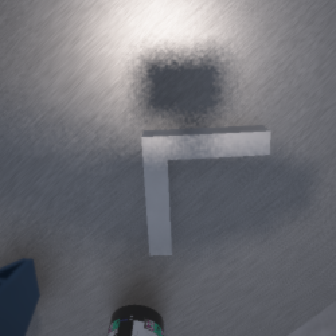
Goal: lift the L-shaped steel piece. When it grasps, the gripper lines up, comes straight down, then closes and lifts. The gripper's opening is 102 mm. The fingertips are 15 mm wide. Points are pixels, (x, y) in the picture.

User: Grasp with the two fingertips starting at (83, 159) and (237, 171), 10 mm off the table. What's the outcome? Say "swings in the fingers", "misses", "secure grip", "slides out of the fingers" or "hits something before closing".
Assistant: secure grip
